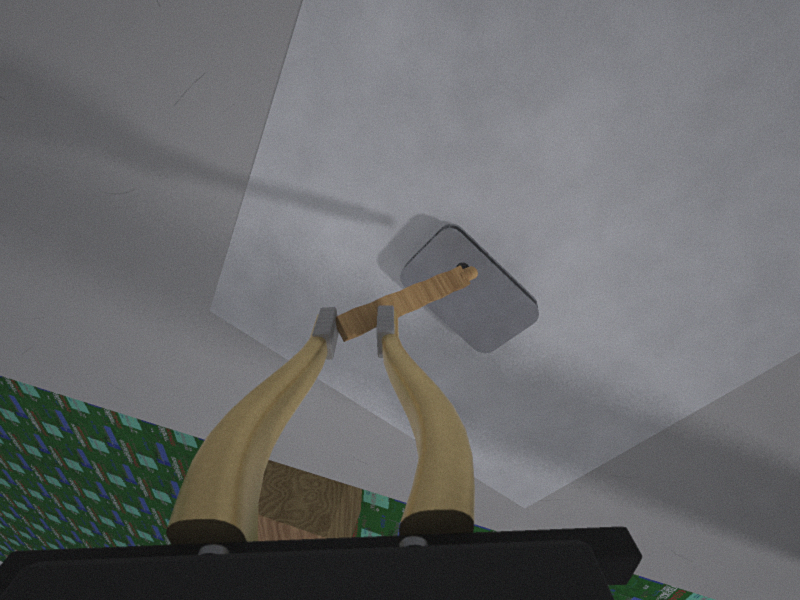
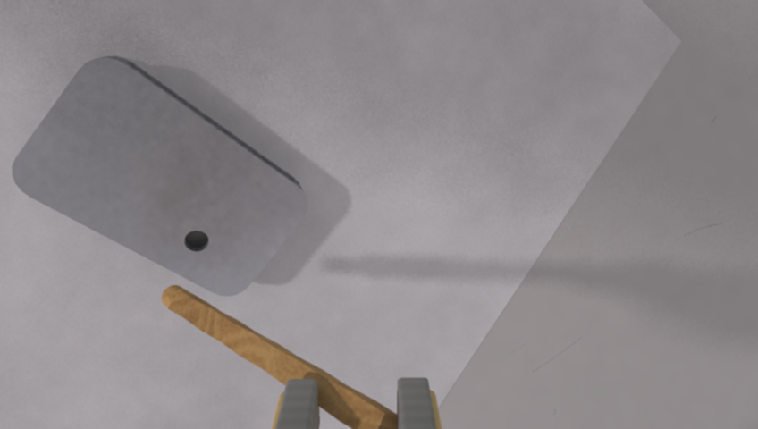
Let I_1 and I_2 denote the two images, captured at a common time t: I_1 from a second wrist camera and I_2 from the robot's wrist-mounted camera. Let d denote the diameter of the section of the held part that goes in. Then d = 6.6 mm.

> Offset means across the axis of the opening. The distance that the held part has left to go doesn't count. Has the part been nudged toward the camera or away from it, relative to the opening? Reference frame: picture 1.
Toward it
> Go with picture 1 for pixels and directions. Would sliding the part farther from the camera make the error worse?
No
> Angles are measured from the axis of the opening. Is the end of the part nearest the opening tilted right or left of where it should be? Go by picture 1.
right
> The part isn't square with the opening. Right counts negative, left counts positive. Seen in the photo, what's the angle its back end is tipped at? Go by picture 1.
34.5°
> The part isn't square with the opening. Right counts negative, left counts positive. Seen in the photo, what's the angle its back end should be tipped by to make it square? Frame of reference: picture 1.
-34.5°
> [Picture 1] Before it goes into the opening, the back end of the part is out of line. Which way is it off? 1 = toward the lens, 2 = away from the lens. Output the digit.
2
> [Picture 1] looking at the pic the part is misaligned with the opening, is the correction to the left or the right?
to the left
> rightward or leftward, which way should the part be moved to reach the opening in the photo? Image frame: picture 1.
leftward
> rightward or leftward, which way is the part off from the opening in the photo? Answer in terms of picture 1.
rightward
